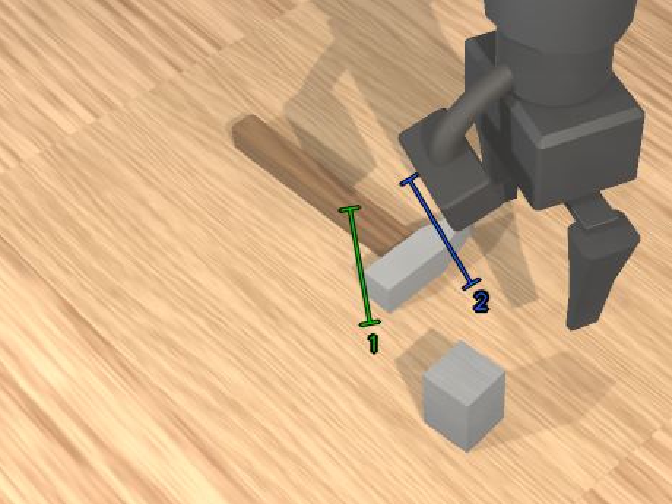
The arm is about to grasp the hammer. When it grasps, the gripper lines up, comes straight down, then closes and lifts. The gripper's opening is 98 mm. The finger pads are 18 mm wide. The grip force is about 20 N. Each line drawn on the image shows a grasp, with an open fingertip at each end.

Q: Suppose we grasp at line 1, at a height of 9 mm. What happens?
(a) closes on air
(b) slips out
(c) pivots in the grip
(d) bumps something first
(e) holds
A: d
